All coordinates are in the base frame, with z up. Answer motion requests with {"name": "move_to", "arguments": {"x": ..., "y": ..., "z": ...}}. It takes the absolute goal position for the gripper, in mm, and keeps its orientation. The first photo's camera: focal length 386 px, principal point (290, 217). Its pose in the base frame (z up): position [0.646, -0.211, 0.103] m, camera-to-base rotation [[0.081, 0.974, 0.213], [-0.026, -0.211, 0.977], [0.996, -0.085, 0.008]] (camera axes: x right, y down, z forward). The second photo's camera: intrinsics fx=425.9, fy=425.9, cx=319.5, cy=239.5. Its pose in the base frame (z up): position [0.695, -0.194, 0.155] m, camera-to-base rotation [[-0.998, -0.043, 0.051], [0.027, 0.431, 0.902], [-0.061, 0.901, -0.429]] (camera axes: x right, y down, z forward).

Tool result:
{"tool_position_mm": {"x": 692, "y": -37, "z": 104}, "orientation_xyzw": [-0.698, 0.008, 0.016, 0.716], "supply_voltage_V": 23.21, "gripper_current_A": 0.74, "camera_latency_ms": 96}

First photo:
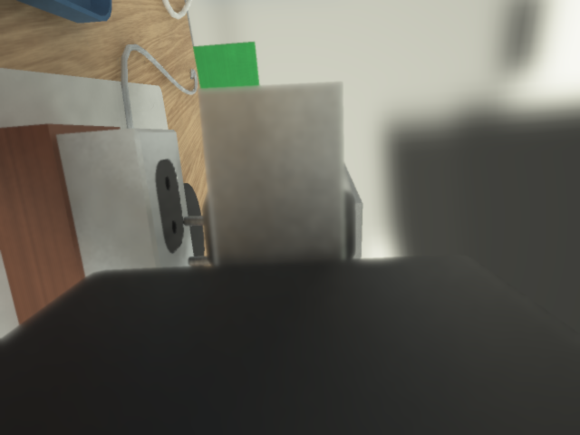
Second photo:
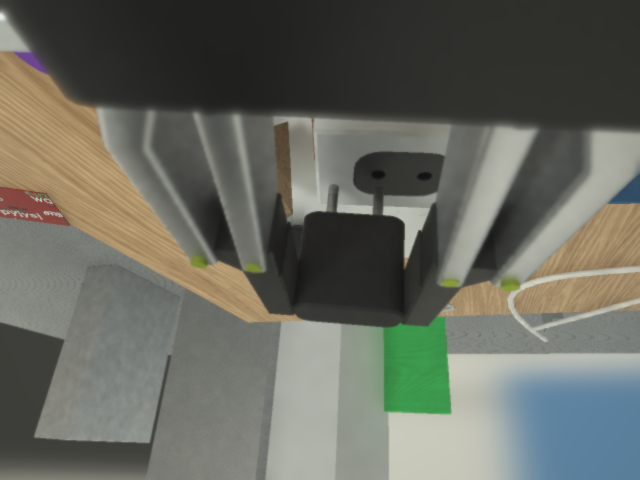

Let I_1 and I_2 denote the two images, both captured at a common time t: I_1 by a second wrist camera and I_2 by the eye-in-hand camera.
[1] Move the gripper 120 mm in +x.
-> {"name": "move_to", "arguments": {"x": 812, "y": -37, "z": 104}}
